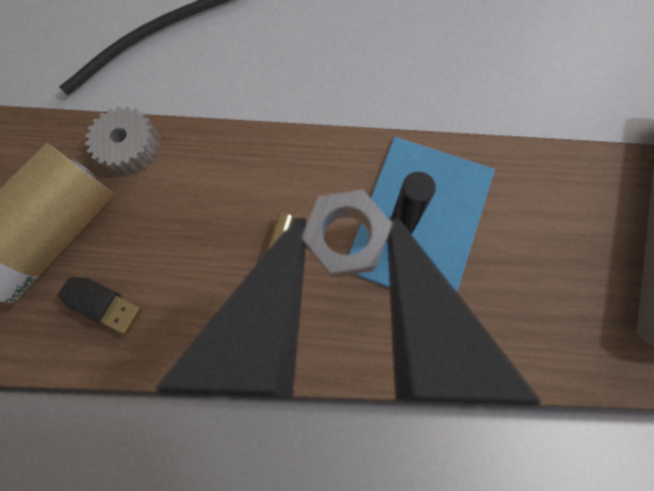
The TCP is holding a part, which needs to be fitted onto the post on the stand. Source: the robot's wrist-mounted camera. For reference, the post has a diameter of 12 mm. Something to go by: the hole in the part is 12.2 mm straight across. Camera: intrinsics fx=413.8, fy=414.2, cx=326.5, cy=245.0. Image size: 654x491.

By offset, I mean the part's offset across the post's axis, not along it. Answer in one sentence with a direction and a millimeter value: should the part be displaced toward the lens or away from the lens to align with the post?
It should be displaced 34.5 mm away from the lens.

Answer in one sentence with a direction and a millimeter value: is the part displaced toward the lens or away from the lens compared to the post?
It is displaced 34.5 mm toward the lens.

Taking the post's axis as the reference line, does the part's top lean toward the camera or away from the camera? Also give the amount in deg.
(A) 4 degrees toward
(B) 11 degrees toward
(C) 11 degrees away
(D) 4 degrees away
A

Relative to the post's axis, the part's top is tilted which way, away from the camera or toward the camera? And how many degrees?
Toward, 4 degrees

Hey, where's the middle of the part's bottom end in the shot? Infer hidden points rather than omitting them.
[346, 239]

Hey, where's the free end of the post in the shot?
[419, 185]

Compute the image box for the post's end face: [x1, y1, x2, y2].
[402, 170, 436, 201]

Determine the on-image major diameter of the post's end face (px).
33 px

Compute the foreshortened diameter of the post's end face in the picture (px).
30 px

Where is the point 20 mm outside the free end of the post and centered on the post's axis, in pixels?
[431, 158]

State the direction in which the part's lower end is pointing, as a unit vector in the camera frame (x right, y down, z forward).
[0.03, 0.20, 0.98]

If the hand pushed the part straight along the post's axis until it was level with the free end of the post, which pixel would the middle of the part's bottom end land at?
[345, 264]

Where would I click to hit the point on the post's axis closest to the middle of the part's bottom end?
[437, 145]
